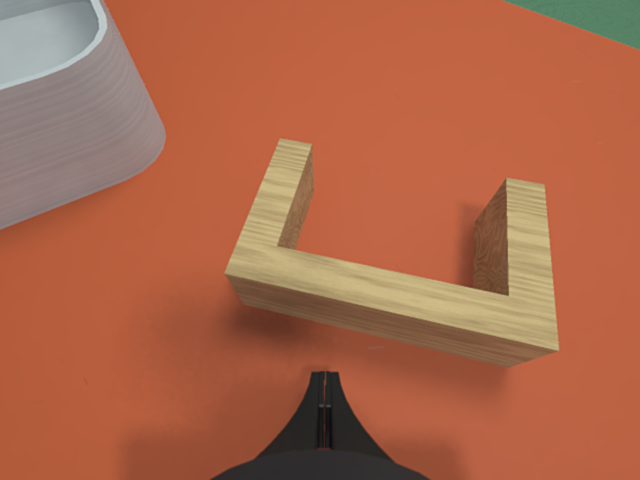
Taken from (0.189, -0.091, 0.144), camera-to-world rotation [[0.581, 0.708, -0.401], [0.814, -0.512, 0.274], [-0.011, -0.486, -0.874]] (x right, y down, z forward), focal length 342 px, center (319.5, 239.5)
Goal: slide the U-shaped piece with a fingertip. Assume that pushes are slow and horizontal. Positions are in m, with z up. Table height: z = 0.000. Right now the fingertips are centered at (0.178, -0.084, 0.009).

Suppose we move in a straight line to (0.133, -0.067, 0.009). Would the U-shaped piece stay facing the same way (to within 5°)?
No.
